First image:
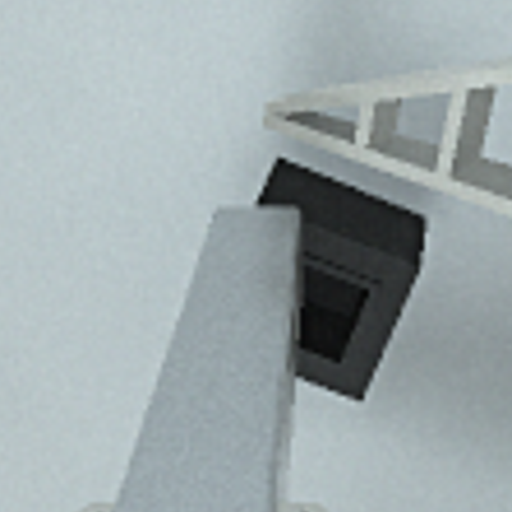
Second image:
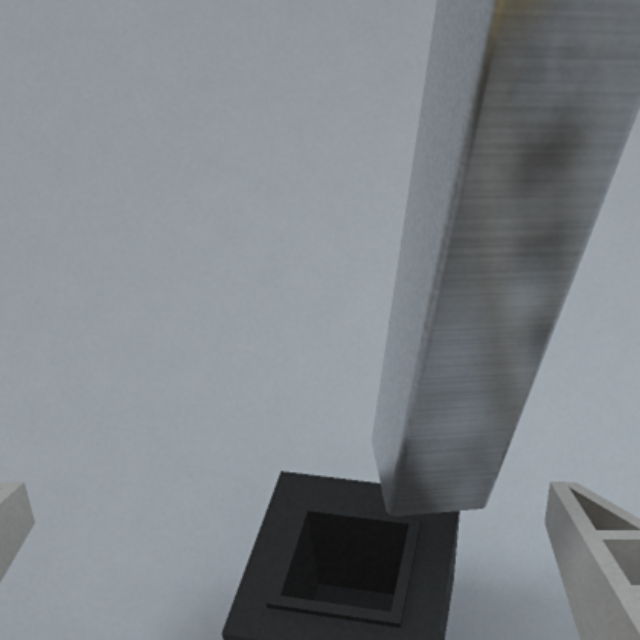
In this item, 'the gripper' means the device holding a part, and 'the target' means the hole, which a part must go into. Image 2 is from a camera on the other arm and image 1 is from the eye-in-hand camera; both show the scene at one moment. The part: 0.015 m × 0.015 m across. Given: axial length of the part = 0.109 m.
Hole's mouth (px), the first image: [314, 312]
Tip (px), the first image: [258, 251]
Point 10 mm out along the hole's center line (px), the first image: [307, 336]
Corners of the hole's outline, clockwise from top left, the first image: [288, 257], [370, 290], [340, 363], [260, 333]
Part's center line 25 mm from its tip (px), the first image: [249, 298]
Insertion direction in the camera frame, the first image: [0.11, -0.60, 0.79]
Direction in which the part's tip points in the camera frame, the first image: [0.00, -0.51, 0.86]
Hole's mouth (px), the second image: [346, 558]
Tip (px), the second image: [428, 471]
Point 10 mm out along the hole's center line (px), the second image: [342, 515]
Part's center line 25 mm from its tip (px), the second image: [460, 345]
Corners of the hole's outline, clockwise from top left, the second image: [307, 510], [409, 523], [390, 612], [280, 595]
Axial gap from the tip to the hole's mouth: 6.6 mm
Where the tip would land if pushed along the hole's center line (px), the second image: [426, 500]
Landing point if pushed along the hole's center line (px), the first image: [264, 237]
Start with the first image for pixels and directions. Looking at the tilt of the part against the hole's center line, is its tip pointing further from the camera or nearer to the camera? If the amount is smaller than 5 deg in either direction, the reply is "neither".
Further
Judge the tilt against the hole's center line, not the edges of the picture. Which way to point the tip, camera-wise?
Toward the camera.
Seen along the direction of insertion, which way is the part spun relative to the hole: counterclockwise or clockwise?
It's spun counterclockwise.
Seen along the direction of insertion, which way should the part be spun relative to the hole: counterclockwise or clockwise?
It should be spun clockwise.
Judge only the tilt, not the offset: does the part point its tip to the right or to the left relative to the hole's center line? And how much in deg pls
Left, 4 deg
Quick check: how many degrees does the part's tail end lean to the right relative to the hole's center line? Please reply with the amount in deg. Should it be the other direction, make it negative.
4
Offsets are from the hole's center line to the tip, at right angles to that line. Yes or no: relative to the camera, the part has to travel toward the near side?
No
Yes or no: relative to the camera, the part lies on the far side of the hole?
No
